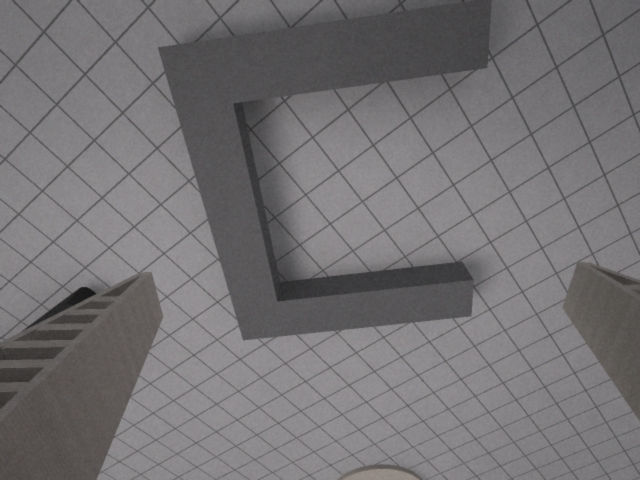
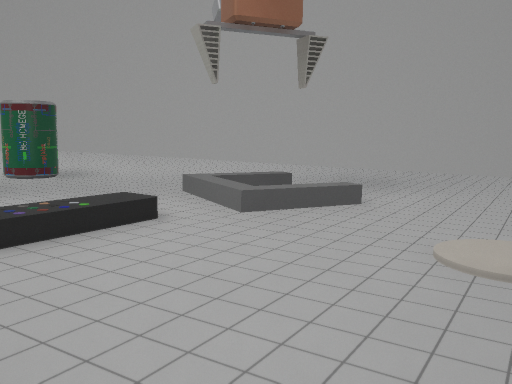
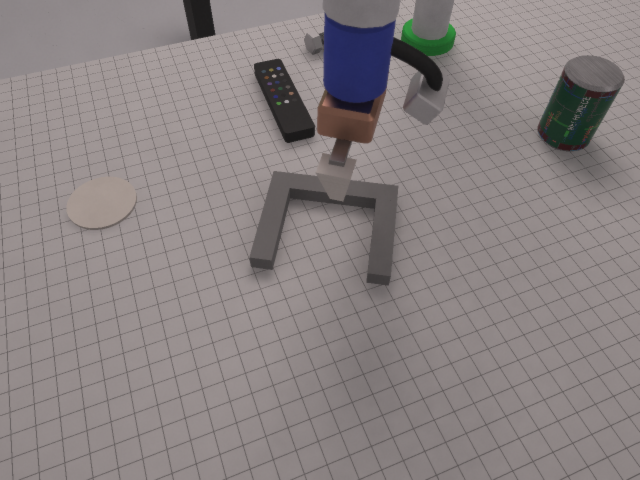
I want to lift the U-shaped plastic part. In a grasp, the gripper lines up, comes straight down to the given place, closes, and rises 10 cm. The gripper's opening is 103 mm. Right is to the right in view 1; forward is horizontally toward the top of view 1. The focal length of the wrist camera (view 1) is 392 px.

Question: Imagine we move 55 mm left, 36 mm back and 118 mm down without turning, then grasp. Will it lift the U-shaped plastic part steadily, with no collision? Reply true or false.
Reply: true
